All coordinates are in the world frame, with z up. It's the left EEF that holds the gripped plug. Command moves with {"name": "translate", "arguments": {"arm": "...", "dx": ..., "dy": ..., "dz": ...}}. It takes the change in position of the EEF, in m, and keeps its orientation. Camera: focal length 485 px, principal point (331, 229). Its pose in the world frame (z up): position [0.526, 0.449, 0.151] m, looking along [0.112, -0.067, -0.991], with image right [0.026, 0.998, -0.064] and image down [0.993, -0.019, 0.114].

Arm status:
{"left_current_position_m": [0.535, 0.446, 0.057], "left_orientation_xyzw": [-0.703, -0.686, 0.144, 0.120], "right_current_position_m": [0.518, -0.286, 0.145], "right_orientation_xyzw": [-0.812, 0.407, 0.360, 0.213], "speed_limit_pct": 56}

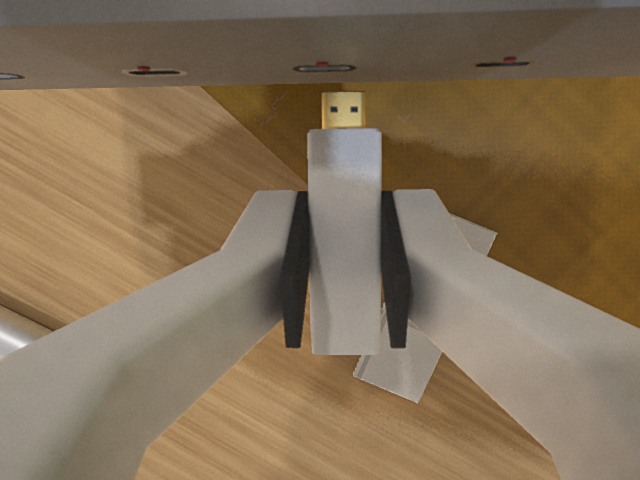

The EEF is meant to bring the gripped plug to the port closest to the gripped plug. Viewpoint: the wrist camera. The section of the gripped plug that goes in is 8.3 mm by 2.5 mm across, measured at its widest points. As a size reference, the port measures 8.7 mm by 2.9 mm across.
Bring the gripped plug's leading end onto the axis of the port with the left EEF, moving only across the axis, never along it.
{"name": "translate", "arguments": {"arm": "left", "dx": 0.000, "dy": -0.003, "dz": 0.006}}

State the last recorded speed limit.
56%
